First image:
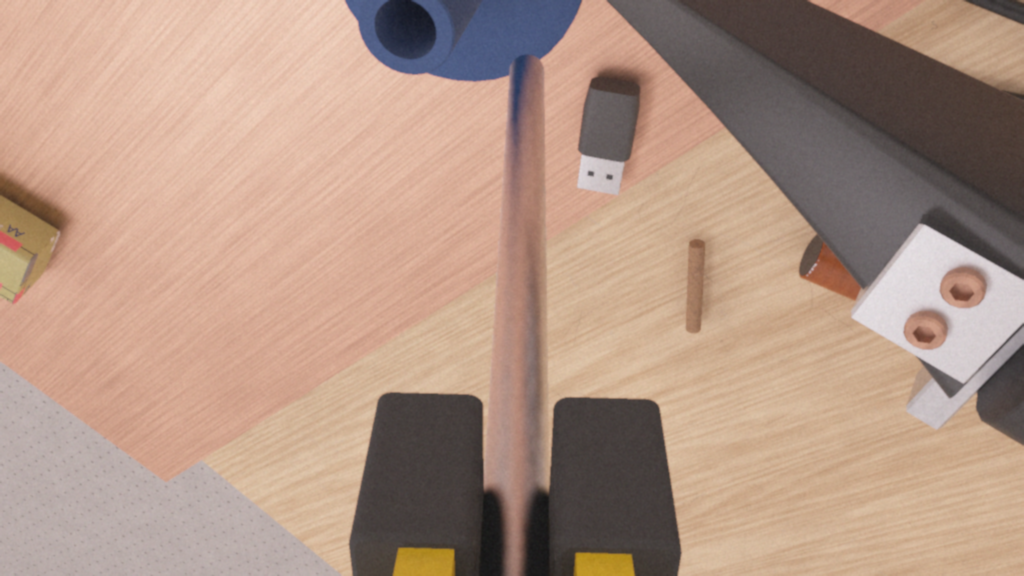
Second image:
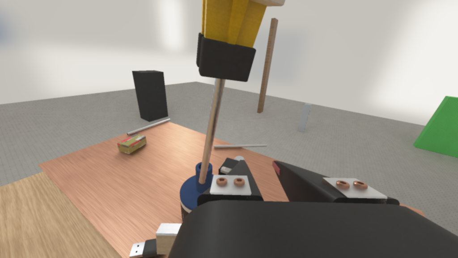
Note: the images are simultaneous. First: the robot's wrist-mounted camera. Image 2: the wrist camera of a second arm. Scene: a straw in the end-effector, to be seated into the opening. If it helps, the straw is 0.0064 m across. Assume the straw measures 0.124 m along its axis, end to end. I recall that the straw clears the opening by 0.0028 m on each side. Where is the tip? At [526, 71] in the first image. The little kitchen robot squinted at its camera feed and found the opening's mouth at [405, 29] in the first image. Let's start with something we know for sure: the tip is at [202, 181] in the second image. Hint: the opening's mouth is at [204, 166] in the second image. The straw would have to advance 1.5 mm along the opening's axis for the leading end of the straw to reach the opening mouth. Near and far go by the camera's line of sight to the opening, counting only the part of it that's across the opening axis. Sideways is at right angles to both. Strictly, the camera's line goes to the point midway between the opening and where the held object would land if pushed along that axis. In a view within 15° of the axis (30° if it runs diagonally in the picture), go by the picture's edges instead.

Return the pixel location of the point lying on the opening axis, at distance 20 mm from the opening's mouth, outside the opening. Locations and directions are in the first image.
[370, 79]

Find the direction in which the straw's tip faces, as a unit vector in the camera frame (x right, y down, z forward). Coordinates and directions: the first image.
[0.02, -0.57, 0.82]

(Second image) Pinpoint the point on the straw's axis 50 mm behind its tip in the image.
[209, 142]

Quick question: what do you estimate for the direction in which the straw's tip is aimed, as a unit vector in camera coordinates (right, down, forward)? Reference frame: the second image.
[-0.21, 0.80, 0.56]

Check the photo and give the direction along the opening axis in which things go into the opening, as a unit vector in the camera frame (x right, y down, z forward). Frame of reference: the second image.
[-0.07, 0.90, 0.43]

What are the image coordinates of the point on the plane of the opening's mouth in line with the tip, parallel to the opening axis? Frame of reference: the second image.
[202, 182]

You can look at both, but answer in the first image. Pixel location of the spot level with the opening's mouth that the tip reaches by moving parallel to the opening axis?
[528, 67]

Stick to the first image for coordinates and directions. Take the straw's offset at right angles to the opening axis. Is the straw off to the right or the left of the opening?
It's off to the right.

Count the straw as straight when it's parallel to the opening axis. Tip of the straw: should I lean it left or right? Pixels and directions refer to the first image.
Right.

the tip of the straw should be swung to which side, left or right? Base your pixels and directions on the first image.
right

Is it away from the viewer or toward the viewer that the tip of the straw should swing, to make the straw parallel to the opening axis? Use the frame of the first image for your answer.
Toward

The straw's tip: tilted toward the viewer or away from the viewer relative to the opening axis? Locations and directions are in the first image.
Away

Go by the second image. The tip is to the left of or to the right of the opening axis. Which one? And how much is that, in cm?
Left, 0.20 cm

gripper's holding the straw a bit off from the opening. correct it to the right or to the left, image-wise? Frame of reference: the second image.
to the right
